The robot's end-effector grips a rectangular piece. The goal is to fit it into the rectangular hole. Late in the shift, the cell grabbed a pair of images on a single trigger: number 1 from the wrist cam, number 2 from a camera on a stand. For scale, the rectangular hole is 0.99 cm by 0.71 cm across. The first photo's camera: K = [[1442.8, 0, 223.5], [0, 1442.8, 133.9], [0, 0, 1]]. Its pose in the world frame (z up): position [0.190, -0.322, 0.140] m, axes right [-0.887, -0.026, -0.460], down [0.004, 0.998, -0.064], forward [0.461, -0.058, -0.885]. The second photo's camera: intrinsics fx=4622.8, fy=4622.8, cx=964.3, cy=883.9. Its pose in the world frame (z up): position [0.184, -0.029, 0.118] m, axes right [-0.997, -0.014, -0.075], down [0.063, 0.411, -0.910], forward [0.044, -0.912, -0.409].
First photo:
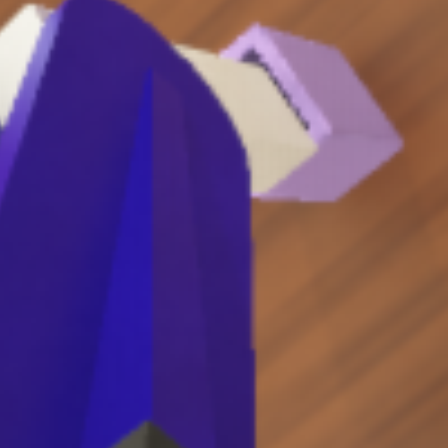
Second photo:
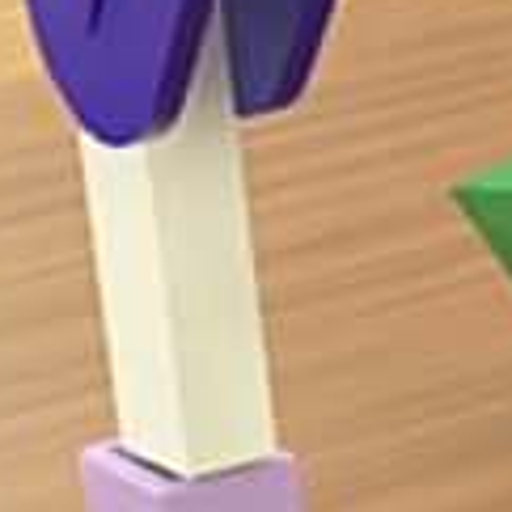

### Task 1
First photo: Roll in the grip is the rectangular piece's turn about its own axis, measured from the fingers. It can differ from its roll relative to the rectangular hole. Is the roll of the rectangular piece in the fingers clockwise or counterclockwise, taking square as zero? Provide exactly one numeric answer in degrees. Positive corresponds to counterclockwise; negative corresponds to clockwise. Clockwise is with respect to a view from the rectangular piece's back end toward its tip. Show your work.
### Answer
Across its tip, its midline runs from [237, 152] to [290, 107]
Square in the fingers, that would run from [237, 152] to [290, 107]
So it's rolled about 0°
Answer: 0
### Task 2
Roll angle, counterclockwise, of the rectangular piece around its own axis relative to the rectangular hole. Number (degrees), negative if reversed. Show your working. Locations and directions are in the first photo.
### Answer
Across its tip, its midline runs from [237, 152] to [290, 107]
Matched to the rectangular hole, that would run from [236, 152] to [290, 108]
So it's rolled about 0°
Answer: 0
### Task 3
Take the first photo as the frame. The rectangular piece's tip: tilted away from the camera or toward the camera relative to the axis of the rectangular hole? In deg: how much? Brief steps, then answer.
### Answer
Tip at [263, 130]
10 mm back along its center line: [214, 121]
If it were straight, that would be at [213, 122]
The difference has a component of 1.3 px toward the camera
At about 10.18 px/mm, that's 1.3 / 10.18 = 0.1 mm
Its back end leans asin(0.1 / 10) = 1° that way, so its tip points away from the camera
Answer: away, 1 degree
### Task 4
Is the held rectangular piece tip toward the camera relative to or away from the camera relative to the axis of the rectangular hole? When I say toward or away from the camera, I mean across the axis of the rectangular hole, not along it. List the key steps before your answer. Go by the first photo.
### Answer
The first photo: tip at [263, 130], rectangular hole at [253, 110]
The second photo: tip at [199, 450], rectangular hole at [185, 451]
Let g be the gap along the axis, d the offset away from the first photo's camera, and s the offset downward in the first photo
s ≈ 1.6 mm
In the first photo it looks -1.3 mm out along the axis: 0.45 g + 0.89 d - 0.01 s = -1.3
In the second photo it looks -0.1 mm out along the axis: 0.95 g + 0.11 d - 0.28 s = -0.1
Solving: g = 0.6 mm, d = -1.7 mm
Answer: toward
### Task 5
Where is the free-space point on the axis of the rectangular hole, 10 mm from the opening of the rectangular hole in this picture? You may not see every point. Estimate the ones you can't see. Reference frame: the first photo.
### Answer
[202, 101]
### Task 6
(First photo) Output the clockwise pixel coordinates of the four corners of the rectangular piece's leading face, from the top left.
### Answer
[210, 112], [262, 67], [318, 149], [264, 193]
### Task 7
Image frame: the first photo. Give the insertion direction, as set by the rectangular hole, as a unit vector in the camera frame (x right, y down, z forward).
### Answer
[0.46, 0.06, 0.89]
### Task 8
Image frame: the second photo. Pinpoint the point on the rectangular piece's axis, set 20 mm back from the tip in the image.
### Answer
[161, 166]
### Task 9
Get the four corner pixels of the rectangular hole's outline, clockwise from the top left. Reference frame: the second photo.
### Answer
[106, 448], [196, 423], [264, 454], [172, 480]
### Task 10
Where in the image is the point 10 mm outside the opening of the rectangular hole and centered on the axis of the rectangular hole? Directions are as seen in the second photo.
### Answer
[163, 312]
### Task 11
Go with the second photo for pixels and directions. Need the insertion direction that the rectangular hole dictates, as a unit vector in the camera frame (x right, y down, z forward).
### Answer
[0.08, 0.91, 0.41]
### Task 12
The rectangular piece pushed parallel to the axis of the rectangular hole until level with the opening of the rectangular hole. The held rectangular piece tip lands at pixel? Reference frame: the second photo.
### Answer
[200, 458]
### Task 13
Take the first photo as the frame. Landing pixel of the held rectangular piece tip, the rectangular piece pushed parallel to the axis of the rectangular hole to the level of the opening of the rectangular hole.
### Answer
[266, 130]
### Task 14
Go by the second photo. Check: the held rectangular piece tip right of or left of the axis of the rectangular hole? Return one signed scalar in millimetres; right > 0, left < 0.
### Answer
+1.0
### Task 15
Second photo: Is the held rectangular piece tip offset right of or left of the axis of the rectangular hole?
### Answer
right
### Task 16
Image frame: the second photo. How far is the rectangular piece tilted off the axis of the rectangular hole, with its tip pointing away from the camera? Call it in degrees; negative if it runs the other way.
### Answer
0
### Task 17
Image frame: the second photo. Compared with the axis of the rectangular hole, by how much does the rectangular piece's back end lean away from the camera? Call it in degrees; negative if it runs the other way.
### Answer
0
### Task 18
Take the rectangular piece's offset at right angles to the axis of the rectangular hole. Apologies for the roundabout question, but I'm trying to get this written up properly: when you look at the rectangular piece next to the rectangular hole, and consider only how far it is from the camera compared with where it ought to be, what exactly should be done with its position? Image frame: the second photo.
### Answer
Move it farther from the camera
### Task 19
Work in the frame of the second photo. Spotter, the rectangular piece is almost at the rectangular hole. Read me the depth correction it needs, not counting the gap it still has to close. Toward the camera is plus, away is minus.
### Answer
-2.1 mm
